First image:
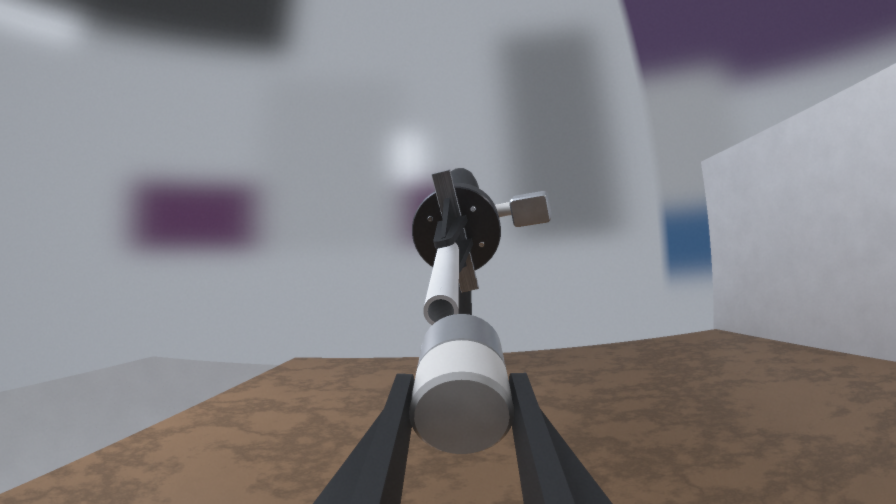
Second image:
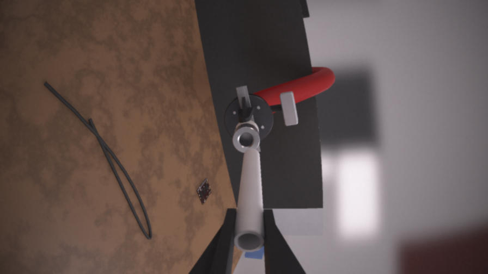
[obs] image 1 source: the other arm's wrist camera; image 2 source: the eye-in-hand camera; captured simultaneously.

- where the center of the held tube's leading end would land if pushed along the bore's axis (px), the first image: (437, 339)
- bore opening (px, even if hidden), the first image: (461, 350)
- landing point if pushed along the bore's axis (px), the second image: (251, 147)
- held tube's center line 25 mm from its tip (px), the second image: (251, 165)
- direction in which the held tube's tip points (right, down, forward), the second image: [0.03, -0.26, 0.96]
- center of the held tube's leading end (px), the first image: (440, 311)
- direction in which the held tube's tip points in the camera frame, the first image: [-0.01, 0.22, -0.98]
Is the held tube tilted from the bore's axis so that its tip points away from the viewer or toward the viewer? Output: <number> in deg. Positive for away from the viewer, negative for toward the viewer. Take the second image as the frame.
-0.2
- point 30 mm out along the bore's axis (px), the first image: (461, 320)
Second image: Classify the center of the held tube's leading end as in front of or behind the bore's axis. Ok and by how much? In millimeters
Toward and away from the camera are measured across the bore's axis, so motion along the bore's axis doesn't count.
behind, 7.6 mm
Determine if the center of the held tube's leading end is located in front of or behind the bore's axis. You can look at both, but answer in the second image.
behind
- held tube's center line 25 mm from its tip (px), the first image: (443, 293)
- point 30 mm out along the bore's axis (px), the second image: (245, 148)
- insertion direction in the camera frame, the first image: [-0.01, 0.23, -0.97]
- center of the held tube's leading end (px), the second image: (251, 155)
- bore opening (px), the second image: (246, 140)
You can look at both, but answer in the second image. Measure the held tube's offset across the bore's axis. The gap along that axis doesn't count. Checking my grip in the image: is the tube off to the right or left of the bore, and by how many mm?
Right, 7.0 mm
